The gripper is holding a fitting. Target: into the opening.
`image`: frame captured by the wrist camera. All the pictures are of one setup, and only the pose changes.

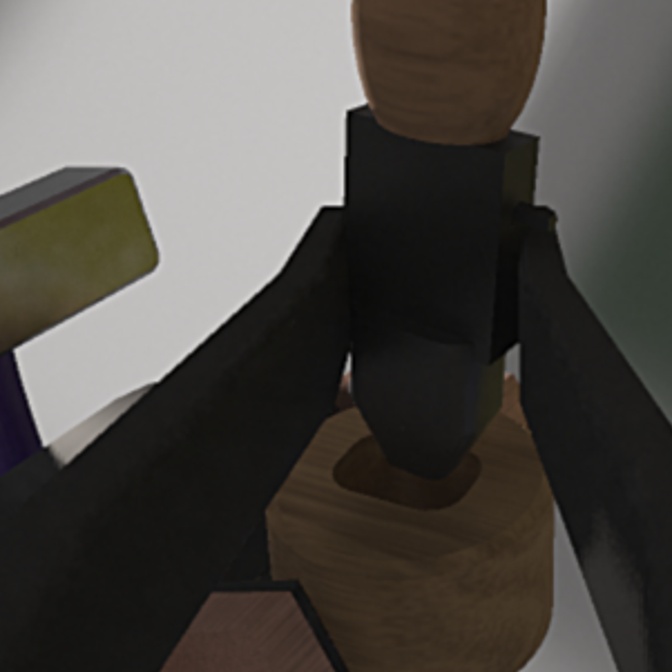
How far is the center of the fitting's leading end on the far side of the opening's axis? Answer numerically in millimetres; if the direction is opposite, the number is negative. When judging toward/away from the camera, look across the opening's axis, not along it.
-4.4
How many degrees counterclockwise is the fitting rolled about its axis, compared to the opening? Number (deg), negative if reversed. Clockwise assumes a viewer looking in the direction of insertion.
-6.9
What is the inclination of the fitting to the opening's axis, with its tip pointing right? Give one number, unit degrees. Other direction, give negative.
-4.5
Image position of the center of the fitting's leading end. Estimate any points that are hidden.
[422, 459]
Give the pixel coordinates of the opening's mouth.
[407, 469]
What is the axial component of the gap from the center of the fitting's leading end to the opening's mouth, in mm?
4.8 mm

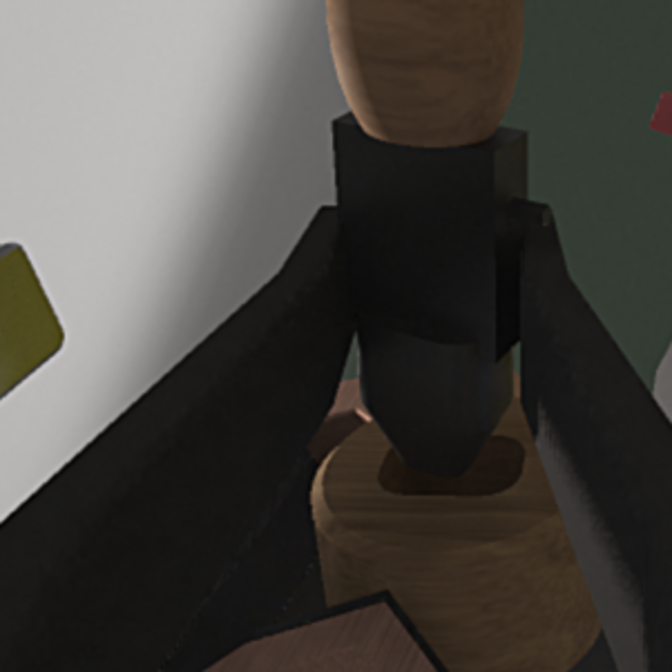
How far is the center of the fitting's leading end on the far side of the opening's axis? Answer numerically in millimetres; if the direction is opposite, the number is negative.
-2.3
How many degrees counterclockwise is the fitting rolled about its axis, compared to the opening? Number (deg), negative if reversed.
-21.1
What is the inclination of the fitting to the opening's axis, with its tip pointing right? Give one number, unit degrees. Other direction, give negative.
-3.6
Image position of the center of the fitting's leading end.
[438, 458]
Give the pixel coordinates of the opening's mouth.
[452, 464]
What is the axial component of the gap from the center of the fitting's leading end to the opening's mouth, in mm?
2.9 mm

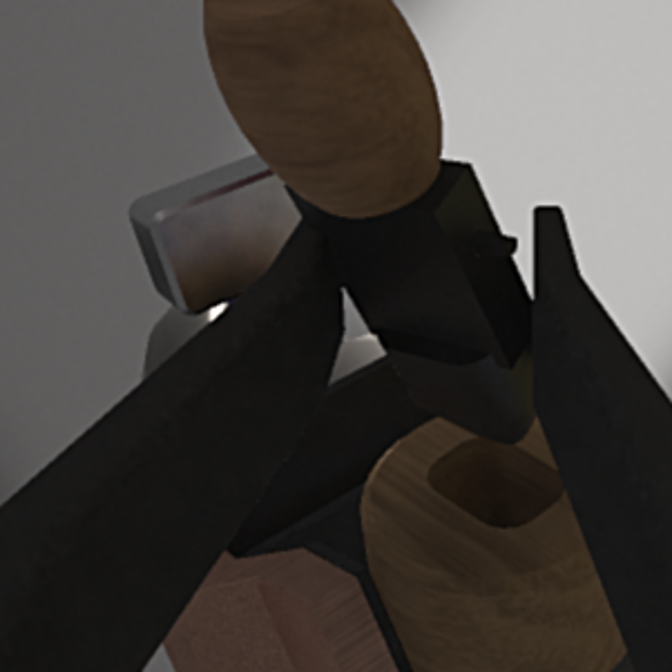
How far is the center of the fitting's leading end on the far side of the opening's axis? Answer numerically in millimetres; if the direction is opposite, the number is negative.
+1.6
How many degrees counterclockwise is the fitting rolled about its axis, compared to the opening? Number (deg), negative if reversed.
+12.6
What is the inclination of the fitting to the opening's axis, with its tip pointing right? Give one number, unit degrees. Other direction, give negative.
+15.0
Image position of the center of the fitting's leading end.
[502, 420]
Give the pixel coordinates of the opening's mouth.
[495, 479]
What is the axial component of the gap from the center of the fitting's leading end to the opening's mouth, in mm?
10.8 mm

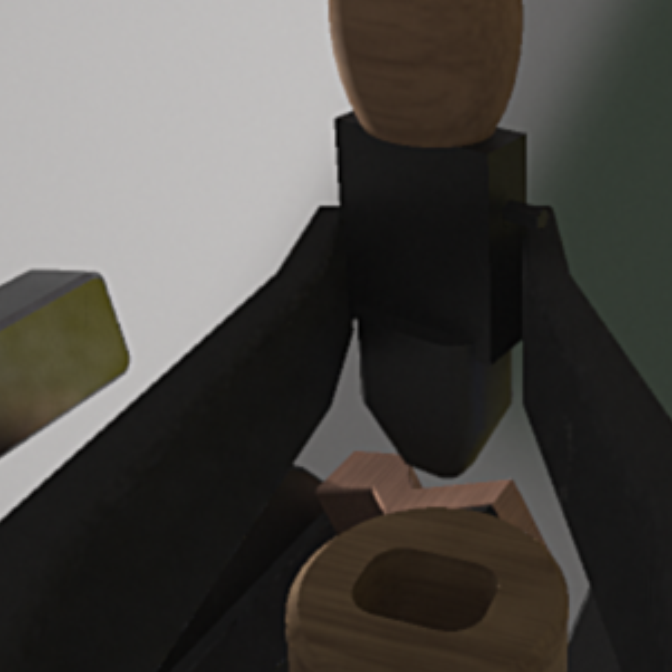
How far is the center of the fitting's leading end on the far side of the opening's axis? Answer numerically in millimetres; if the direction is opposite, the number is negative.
-0.6
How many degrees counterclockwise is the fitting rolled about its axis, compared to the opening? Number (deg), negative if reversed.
-14.6
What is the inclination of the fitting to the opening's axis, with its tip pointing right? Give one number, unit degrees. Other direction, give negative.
+1.3
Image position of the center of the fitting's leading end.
[438, 458]
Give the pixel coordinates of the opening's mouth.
[425, 587]
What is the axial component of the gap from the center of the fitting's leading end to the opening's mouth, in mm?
25.5 mm

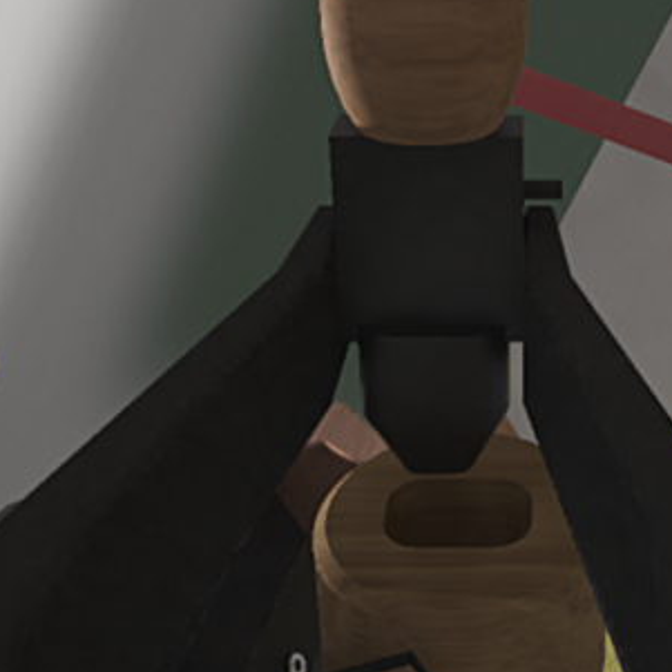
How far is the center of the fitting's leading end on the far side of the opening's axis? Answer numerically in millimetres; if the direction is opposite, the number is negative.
+3.7
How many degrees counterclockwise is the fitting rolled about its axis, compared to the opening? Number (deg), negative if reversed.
0.0
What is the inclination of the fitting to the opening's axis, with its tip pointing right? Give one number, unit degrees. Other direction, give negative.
0.0
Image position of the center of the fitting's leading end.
[438, 458]
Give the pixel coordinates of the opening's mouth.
[458, 511]
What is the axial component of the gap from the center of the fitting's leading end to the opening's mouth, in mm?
7.5 mm

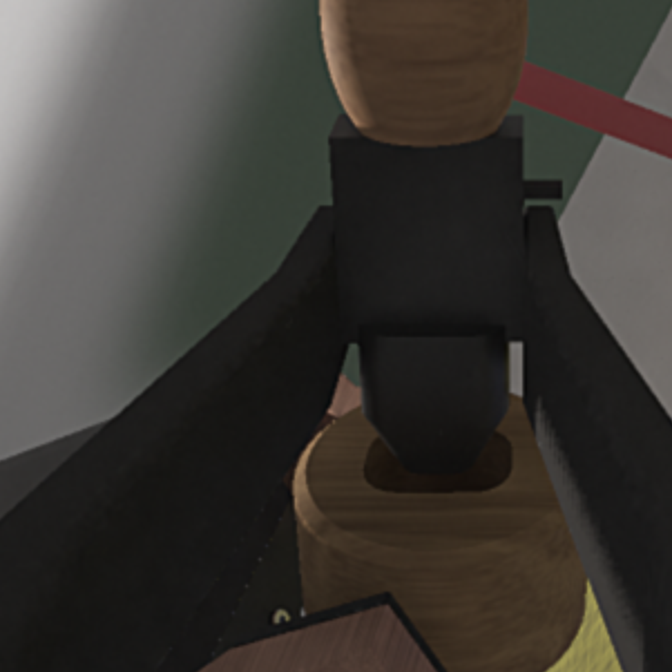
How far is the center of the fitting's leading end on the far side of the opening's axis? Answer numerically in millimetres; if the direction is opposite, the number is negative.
0.0
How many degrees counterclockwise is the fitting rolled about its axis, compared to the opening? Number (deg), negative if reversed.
0.0
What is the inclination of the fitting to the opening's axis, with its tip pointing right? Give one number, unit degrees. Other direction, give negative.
0.0
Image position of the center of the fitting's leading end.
[438, 458]
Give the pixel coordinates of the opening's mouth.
[439, 459]
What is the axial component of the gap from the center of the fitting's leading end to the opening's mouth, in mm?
0.2 mm

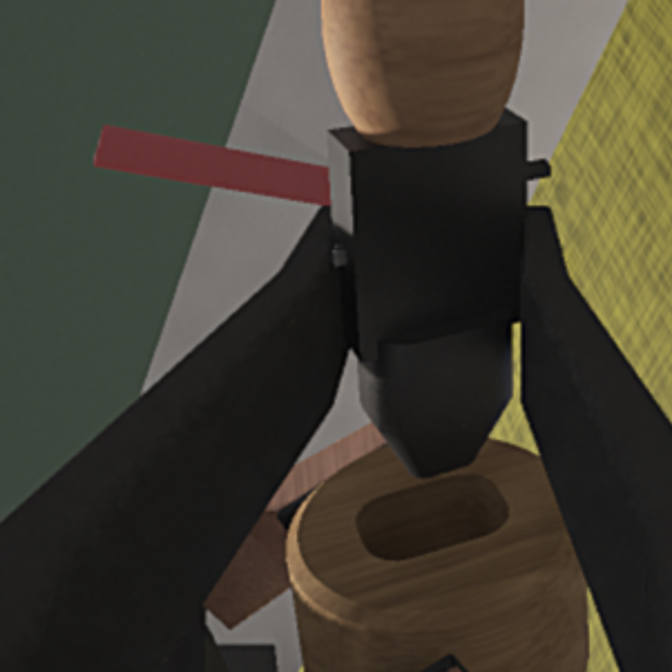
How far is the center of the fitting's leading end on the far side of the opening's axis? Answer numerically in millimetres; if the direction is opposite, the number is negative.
+4.3
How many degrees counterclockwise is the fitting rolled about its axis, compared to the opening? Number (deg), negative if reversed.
+5.1
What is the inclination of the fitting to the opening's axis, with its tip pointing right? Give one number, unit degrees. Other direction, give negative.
-2.8
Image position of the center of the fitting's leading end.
[438, 458]
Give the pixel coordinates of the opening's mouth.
[432, 515]
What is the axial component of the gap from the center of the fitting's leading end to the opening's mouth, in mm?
7.3 mm

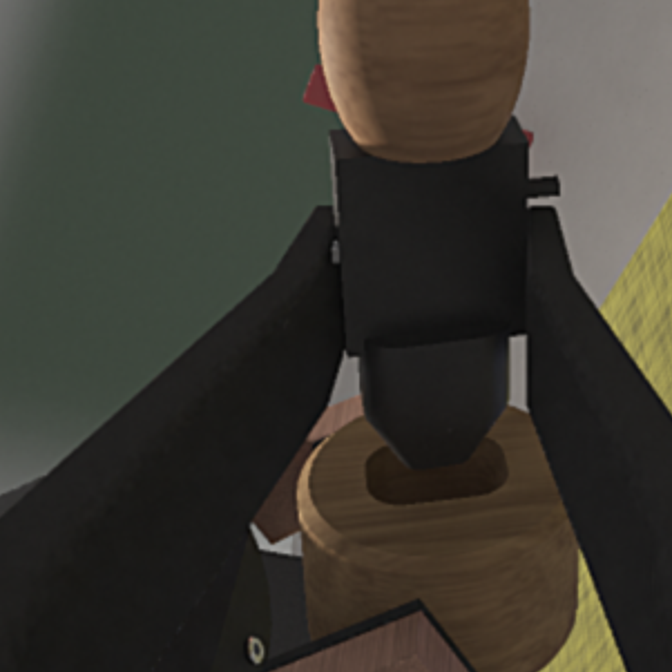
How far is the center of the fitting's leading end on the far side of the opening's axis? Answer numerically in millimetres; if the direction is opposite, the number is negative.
-3.2
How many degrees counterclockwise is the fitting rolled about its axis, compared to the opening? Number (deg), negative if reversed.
+2.9
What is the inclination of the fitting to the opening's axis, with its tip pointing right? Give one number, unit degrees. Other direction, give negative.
-0.3
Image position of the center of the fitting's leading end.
[436, 450]
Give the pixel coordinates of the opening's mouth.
[436, 468]
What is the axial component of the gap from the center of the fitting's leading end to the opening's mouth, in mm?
5.8 mm
